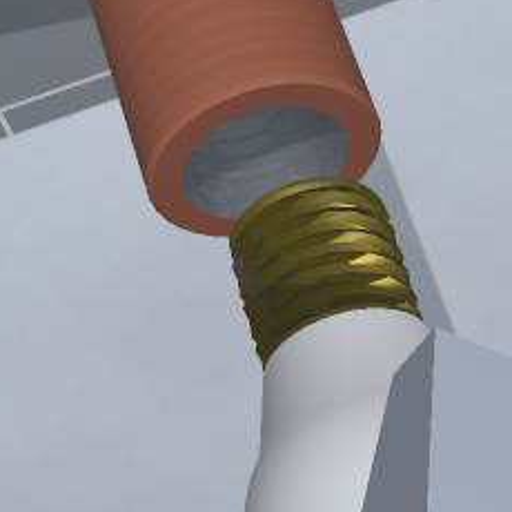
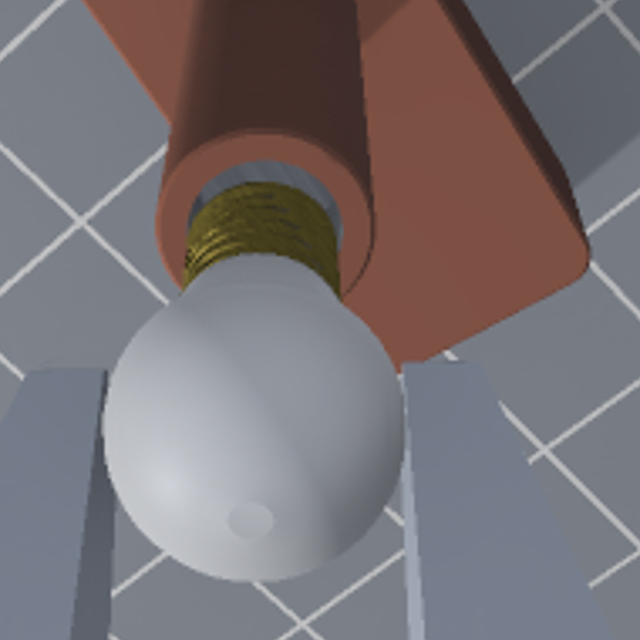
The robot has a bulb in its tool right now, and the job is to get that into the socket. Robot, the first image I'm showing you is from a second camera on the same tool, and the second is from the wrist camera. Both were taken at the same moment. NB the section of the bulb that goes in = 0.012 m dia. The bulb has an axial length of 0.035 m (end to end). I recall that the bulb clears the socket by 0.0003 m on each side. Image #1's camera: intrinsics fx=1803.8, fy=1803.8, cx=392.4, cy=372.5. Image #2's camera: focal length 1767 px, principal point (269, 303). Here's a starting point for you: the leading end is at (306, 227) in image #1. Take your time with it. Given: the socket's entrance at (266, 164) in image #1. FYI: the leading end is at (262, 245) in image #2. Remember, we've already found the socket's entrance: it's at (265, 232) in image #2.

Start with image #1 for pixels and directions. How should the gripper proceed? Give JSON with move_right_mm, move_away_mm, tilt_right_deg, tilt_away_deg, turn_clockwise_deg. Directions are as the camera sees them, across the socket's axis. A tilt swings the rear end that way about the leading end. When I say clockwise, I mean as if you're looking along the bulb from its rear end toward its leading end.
{"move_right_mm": -1.2, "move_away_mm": -1.0, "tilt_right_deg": 2, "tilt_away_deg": 2, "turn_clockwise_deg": 0}
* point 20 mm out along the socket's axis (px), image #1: (344, 388)
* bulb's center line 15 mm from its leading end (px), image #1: (359, 397)
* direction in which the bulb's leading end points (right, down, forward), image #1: [-0.26, -0.81, 0.52]
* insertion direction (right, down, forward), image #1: [-0.30, -0.82, 0.49]
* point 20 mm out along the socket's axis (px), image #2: (260, 354)
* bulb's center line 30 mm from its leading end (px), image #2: (252, 475)
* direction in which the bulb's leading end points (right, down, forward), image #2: [0.02, -0.51, 0.86]
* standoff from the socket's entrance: 5.7 mm
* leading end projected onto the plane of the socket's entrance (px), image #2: (264, 214)
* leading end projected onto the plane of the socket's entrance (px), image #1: (284, 166)
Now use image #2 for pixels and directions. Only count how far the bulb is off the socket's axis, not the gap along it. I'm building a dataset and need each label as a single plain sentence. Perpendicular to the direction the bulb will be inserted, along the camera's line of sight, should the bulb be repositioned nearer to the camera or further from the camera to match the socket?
It should be repositioned further from the camera.
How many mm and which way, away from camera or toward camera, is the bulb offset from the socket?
1.6 mm toward the camera.
